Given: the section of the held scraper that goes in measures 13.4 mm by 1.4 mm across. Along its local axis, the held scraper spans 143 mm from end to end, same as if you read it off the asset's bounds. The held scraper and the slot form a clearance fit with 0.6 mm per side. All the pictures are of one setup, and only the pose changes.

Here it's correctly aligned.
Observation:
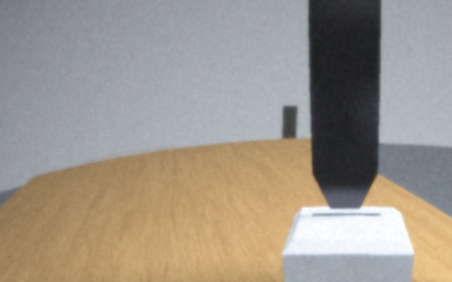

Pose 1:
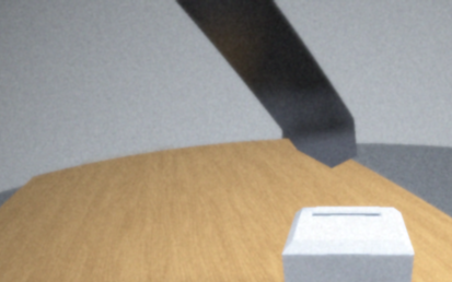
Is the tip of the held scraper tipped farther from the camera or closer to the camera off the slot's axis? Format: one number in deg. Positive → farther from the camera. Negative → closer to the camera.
+19.5
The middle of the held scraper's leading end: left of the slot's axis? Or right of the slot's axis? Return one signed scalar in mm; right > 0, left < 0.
-0.2
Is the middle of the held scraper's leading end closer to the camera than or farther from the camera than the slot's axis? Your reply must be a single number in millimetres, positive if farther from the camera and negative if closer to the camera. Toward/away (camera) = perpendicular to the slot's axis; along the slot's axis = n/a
+4.8
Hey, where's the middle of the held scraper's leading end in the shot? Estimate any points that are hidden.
[344, 161]
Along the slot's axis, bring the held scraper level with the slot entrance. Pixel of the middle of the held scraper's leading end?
[344, 205]

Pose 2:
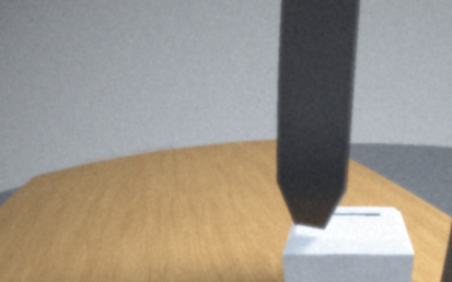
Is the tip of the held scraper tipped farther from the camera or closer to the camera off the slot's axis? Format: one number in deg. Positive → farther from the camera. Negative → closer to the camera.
-1.0
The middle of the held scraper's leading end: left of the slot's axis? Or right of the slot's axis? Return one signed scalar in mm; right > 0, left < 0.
-7.1
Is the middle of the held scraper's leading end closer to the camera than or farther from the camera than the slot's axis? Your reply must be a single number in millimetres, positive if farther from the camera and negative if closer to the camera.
-11.2
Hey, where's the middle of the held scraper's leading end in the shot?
[309, 226]
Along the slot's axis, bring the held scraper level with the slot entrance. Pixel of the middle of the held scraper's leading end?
[310, 234]

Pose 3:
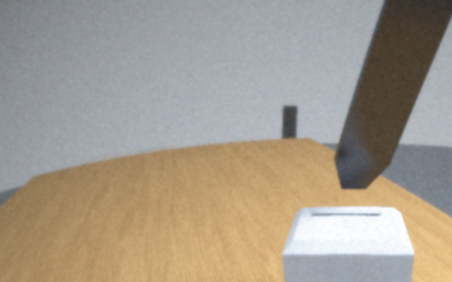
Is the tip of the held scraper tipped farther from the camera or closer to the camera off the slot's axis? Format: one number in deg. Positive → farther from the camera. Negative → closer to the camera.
+19.8
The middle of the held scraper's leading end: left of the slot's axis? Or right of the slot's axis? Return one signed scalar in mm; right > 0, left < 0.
+1.8
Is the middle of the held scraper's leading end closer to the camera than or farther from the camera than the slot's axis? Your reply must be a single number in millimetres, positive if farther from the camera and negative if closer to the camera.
+11.4
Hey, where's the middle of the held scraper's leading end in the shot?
[353, 188]
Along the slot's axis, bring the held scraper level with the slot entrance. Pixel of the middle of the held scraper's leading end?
[353, 197]

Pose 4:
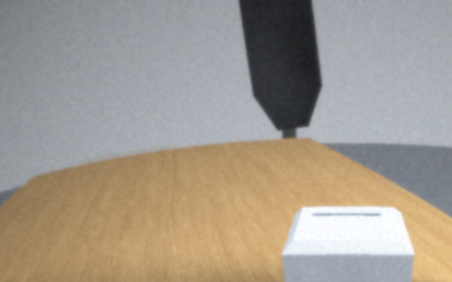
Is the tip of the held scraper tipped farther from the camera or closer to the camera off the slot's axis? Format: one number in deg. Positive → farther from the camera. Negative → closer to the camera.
+0.6
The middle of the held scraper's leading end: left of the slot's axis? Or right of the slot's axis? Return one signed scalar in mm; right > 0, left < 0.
-10.1
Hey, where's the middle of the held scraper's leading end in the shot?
[293, 128]
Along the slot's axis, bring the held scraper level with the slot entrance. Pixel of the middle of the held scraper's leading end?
[297, 214]

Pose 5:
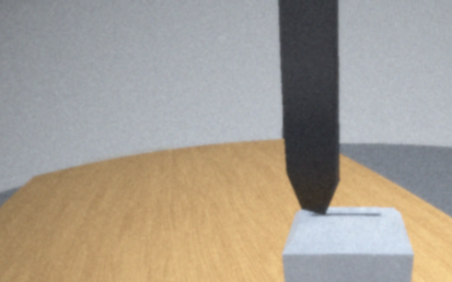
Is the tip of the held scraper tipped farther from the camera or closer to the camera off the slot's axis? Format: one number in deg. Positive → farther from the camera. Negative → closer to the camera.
+1.4
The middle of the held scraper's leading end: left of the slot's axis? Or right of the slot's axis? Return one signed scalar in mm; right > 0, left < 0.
-6.8
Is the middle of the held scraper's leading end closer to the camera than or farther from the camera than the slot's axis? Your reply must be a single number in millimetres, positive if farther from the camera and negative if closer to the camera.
+0.9
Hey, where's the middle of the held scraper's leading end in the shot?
[313, 211]
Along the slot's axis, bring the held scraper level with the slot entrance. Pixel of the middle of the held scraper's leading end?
[313, 212]
